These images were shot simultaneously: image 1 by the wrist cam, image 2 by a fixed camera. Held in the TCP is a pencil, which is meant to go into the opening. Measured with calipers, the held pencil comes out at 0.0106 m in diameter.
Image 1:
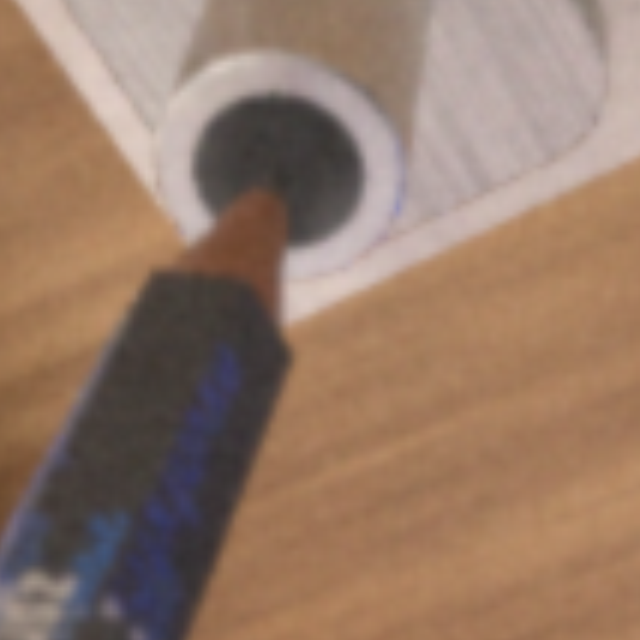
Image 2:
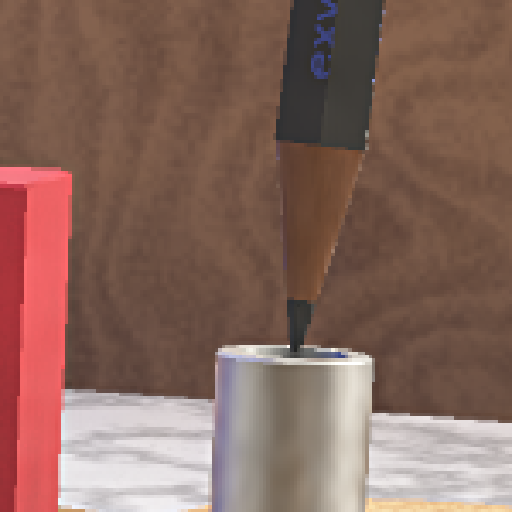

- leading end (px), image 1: [278, 175]
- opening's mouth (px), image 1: [279, 173]
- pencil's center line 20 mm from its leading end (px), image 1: [205, 336]
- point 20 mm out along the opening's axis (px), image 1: [237, 333]
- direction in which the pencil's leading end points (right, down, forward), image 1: [0.11, -0.52, 0.85]
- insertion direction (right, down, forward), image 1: [0.02, -0.52, 0.85]
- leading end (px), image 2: [295, 351]
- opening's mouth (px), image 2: [295, 352]
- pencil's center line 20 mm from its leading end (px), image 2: [319, 155]
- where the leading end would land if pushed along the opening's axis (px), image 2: [295, 352]
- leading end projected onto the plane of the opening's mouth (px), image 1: [279, 173]
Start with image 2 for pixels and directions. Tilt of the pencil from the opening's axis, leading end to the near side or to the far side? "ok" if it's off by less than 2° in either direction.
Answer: near side
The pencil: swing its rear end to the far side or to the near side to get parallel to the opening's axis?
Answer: near side
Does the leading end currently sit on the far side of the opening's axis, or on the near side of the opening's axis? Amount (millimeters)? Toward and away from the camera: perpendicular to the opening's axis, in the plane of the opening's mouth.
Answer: 0.1 mm to the far side
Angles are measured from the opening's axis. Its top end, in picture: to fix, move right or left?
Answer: left
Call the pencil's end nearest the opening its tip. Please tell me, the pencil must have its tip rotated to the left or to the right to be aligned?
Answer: To the right.
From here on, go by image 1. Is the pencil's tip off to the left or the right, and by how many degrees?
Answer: The right, 5°
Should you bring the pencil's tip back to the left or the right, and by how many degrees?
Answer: The left, 5°
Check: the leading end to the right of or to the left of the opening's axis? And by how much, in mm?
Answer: 0.0 mm
